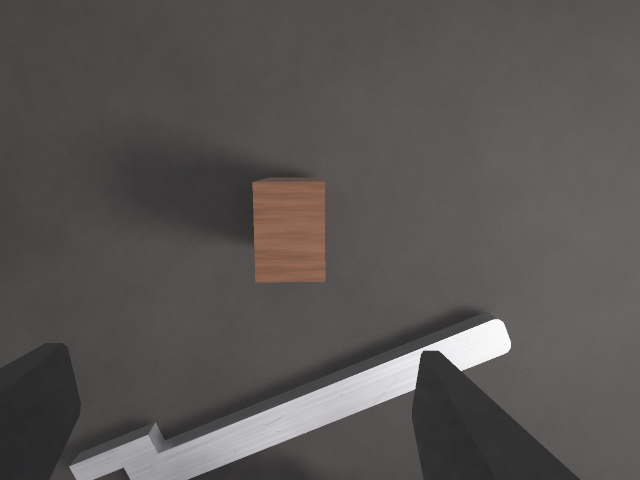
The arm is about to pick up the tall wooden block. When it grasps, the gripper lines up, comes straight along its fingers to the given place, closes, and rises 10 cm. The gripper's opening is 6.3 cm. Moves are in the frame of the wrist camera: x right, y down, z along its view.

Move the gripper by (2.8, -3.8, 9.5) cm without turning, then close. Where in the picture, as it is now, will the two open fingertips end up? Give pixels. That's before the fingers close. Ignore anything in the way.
(277, 206) and (435, 211)

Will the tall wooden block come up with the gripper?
No.
